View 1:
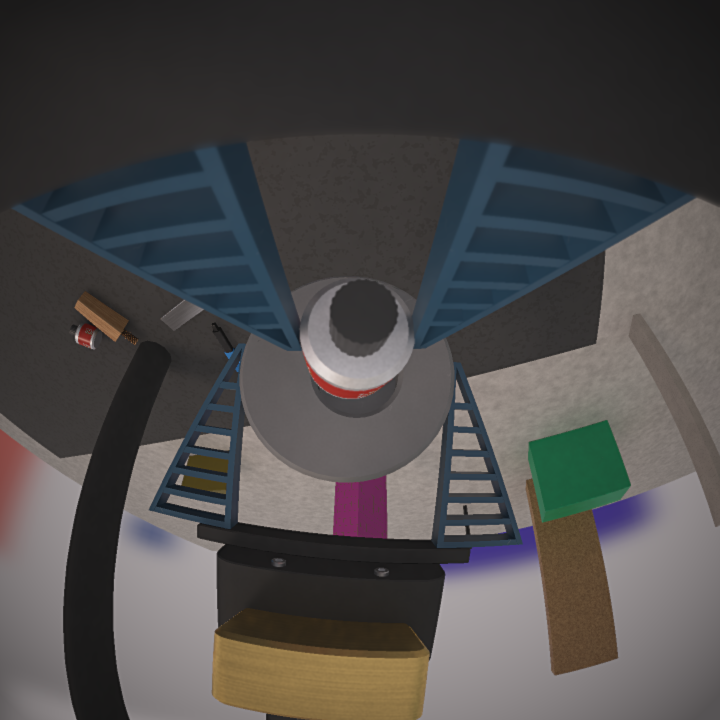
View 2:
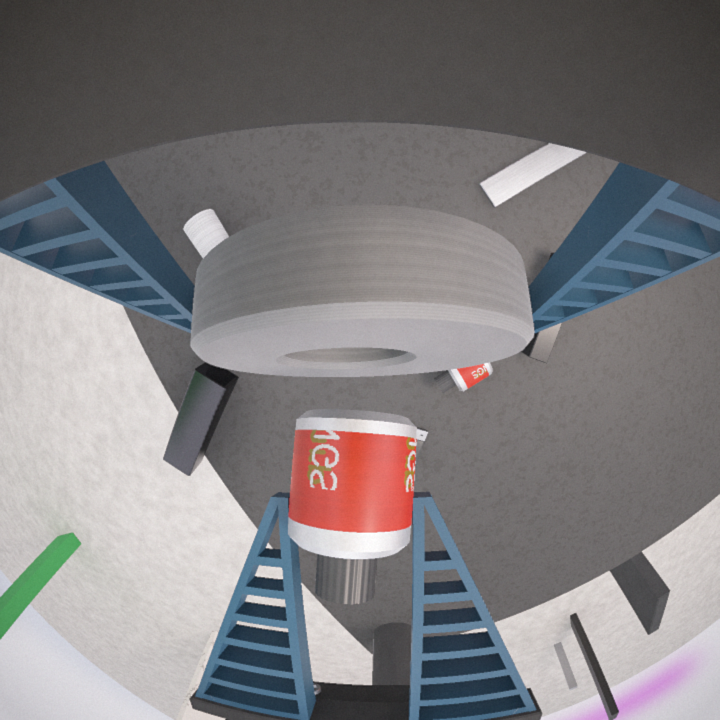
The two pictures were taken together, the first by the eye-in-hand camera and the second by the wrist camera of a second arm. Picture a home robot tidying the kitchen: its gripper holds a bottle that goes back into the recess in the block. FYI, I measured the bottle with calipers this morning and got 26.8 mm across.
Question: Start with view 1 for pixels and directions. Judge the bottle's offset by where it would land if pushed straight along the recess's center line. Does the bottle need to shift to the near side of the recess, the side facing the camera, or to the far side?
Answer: near

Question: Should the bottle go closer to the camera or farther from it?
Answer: Closer

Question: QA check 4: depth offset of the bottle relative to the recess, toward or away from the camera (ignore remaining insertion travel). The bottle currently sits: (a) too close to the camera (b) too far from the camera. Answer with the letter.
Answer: b

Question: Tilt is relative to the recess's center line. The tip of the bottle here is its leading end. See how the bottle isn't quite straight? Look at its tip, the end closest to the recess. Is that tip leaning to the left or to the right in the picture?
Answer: Left

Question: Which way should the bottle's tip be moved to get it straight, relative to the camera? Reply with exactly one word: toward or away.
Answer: toward

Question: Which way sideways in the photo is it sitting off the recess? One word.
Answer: left

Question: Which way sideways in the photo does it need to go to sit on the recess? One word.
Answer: right

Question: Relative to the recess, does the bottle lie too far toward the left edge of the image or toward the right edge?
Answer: It lies too far toward the left edge.
